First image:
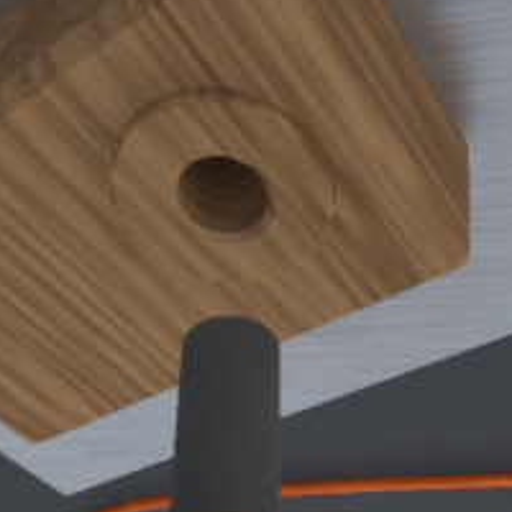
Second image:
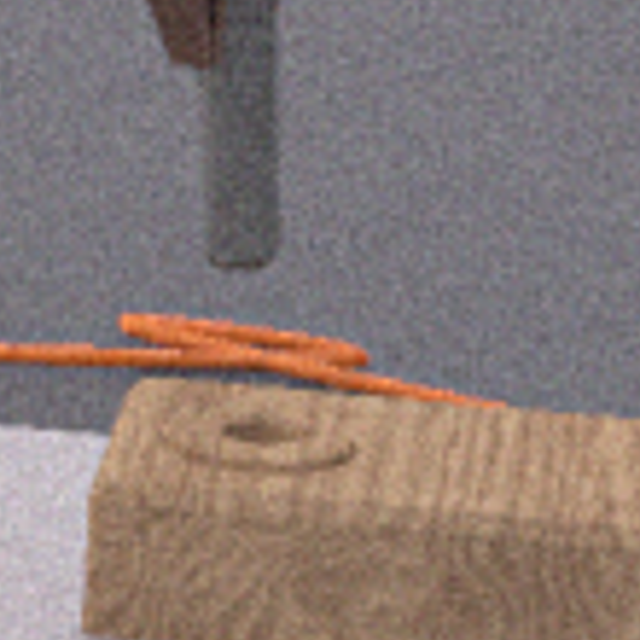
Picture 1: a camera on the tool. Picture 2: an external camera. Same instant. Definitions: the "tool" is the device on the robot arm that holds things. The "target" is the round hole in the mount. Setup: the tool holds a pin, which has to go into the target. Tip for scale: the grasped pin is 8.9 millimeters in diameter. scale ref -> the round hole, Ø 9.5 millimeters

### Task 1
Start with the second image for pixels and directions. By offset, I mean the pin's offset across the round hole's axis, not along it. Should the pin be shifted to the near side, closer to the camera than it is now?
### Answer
Yes
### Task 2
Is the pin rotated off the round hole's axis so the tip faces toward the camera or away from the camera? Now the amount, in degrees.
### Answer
toward, 2 degrees
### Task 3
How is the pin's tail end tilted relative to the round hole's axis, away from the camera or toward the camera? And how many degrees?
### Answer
away, 2 degrees
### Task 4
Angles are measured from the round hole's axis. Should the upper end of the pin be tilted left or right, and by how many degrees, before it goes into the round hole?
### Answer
Right, 5 degrees
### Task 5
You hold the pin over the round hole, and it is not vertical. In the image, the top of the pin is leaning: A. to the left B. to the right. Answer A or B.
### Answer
A
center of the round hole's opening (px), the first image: [221, 201]
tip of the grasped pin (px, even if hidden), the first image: [231, 339]
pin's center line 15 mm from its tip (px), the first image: [226, 474]
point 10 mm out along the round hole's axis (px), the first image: [209, 273]
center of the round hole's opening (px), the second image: [260, 429]
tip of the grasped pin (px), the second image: [242, 265]
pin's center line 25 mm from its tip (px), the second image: [237, 51]
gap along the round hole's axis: 19.0 mm
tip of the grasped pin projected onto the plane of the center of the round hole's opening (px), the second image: [233, 423]
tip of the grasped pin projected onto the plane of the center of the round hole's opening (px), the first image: [253, 195]
